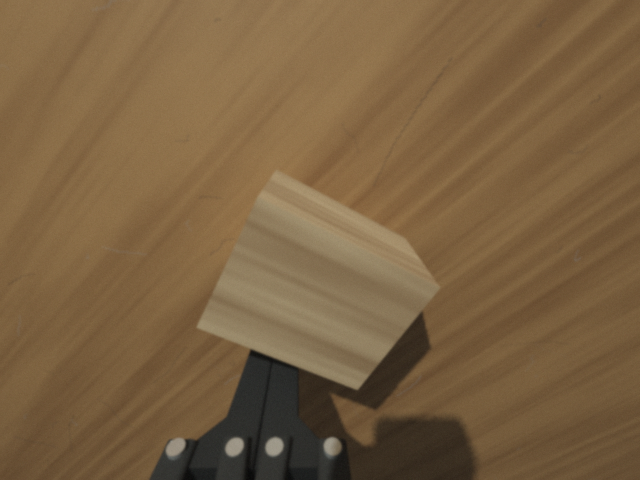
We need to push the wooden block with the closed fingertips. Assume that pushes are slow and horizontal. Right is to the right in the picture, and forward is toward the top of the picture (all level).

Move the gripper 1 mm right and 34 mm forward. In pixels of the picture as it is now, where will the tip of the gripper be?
(275, 288)

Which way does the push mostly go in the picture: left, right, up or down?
up

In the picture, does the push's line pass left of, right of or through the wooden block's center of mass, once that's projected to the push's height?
Left of it

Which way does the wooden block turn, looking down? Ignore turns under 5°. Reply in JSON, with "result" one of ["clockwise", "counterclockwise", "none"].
{"result": "clockwise"}
